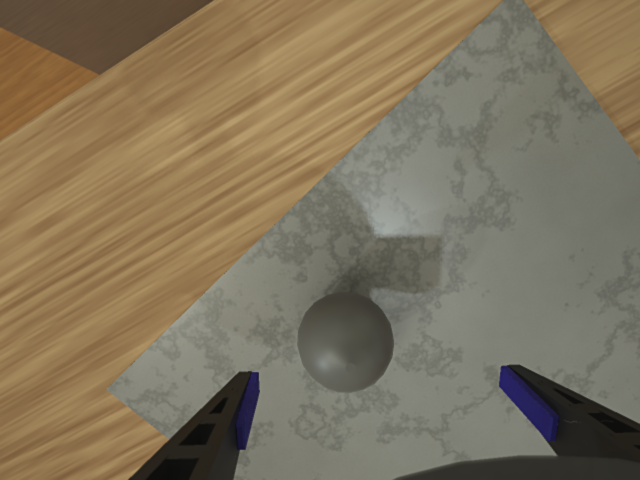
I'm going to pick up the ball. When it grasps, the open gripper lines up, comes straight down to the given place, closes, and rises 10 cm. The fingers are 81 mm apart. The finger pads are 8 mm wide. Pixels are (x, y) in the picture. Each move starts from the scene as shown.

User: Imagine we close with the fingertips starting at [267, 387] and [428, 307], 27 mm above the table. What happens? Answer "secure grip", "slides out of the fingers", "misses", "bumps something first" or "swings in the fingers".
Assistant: secure grip

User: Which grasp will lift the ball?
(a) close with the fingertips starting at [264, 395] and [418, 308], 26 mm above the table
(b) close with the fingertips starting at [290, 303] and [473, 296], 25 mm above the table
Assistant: (a)
